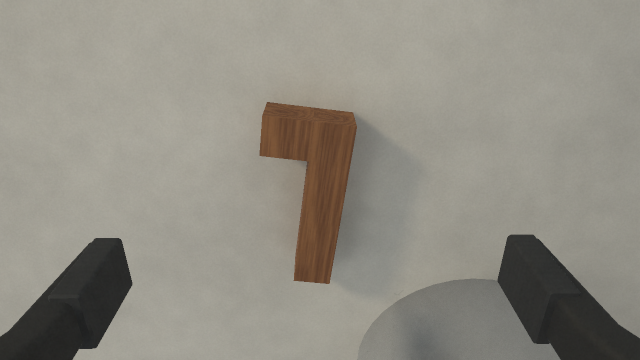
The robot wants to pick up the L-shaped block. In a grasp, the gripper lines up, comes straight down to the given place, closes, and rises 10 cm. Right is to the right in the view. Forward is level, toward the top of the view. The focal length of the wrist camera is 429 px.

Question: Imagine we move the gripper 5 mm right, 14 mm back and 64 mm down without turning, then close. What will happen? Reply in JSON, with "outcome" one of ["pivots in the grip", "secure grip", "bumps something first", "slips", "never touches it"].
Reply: {"outcome": "secure grip"}
